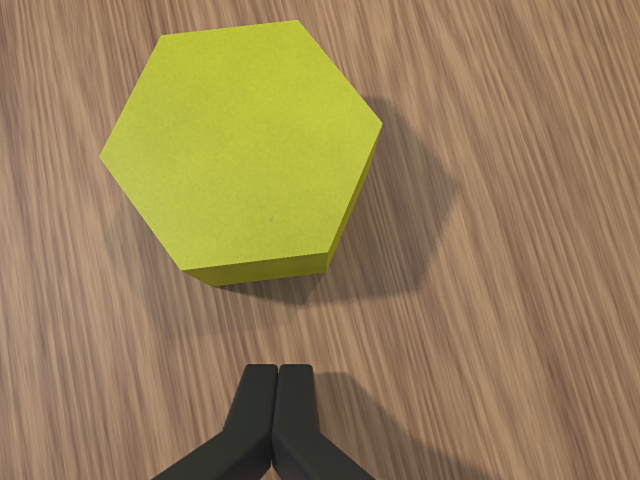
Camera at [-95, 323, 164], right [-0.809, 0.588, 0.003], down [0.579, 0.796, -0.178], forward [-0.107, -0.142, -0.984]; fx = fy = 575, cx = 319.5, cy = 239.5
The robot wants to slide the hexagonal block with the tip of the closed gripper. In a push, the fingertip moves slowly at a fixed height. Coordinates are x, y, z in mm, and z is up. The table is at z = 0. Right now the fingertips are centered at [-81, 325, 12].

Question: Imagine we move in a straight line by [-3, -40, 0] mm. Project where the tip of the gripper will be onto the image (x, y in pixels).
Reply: [202, 251]

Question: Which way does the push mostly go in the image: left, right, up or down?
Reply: up

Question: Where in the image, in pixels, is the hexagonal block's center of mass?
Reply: [250, 164]

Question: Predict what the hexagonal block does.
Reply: It slides, and turns clockwise by about 15° (seen from above).
